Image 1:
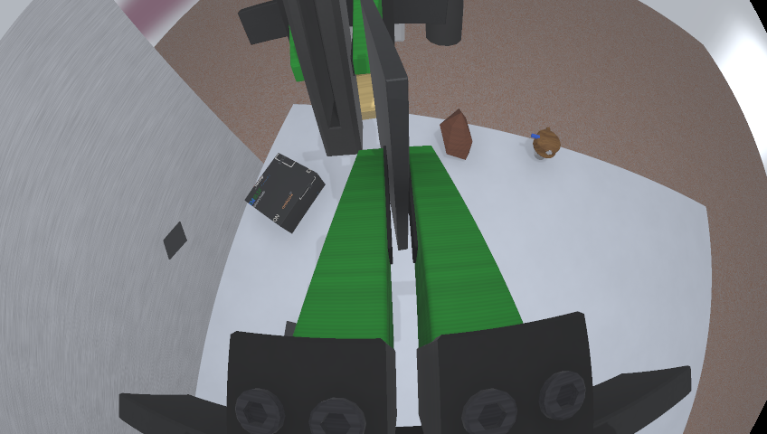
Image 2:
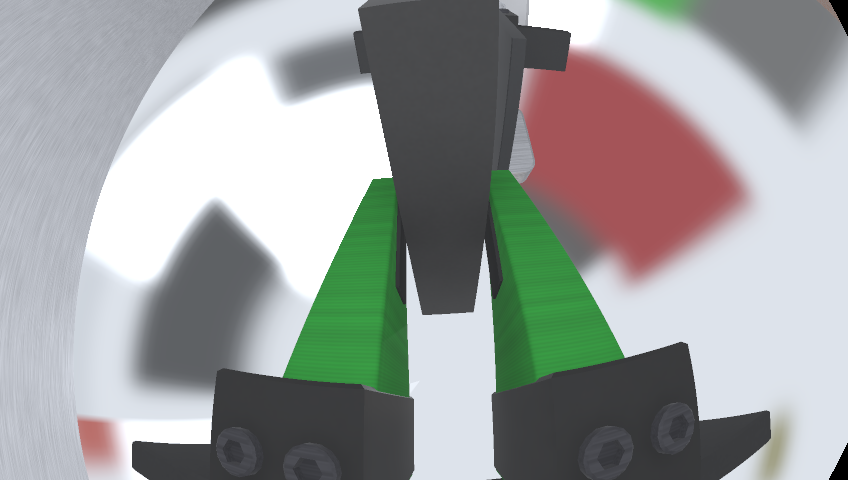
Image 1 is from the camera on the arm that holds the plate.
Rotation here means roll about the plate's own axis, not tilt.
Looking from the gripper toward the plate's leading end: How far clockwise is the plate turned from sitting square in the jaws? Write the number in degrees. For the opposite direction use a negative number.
-0.2
